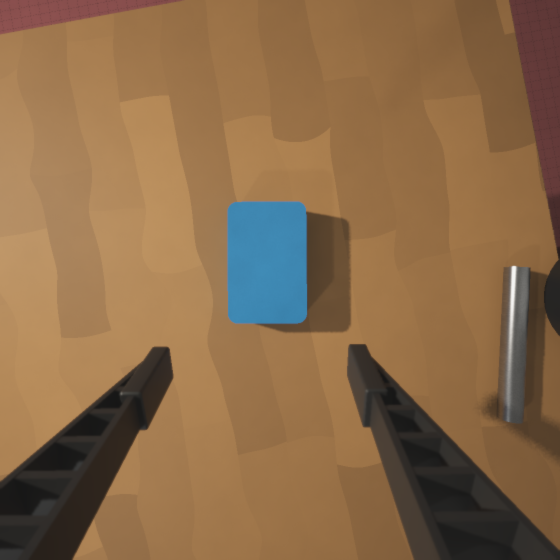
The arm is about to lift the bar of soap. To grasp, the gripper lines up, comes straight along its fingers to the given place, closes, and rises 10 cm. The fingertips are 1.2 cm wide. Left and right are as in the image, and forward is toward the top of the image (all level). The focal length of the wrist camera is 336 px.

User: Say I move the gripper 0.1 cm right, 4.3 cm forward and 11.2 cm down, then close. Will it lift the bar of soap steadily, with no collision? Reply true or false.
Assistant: true

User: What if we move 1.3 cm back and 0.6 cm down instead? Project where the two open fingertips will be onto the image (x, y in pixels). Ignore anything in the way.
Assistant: (176, 390) and (344, 388)

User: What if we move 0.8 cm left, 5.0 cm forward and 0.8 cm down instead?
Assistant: (161, 240) and (325, 237)

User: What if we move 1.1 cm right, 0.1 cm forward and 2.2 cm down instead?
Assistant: (211, 350) and (362, 348)

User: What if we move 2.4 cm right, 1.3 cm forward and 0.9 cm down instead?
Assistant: (236, 327) and (401, 325)

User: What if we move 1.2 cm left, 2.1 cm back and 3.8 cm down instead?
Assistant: (172, 386) and (309, 384)

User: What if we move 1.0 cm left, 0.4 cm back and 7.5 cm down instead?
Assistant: (196, 341) and (308, 339)

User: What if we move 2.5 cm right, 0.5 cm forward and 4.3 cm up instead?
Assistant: (212, 379) and (472, 375)
